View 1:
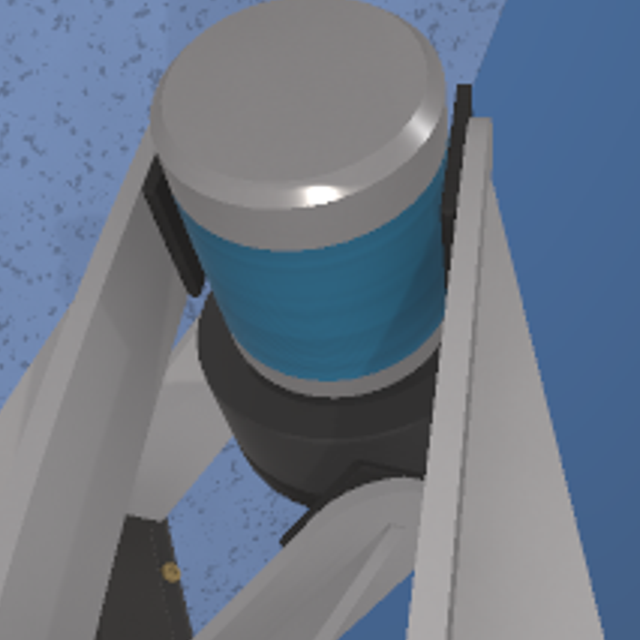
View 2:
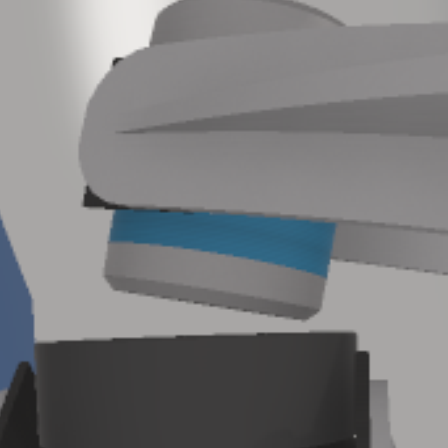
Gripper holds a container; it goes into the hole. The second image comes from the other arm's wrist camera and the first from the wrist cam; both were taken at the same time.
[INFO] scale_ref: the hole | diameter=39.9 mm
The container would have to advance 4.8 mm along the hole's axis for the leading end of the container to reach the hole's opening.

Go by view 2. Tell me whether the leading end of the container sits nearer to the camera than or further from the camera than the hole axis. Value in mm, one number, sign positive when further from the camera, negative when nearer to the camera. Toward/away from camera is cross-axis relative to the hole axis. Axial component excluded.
-2.2

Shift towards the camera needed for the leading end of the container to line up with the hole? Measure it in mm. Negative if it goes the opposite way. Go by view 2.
-2.2

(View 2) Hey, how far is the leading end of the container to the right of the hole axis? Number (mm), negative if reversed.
+2.5

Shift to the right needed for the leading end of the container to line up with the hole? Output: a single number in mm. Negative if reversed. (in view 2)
-2.5

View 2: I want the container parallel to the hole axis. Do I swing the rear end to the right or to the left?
Left

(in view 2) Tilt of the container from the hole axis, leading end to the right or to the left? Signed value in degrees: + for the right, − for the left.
-11

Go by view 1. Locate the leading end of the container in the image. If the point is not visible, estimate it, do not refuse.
(341,301)

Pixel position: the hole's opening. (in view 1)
(352,306)

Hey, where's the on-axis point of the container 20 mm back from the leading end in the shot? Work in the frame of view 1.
(323,222)

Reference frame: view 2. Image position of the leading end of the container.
(209,304)

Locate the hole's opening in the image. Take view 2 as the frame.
(195,335)

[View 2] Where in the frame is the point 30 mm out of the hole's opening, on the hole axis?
(192,154)

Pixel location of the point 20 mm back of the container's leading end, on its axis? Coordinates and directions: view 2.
(231,183)

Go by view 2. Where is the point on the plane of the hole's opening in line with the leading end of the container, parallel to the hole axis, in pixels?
(210,334)

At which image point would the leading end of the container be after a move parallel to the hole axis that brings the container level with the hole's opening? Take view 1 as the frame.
(347,322)
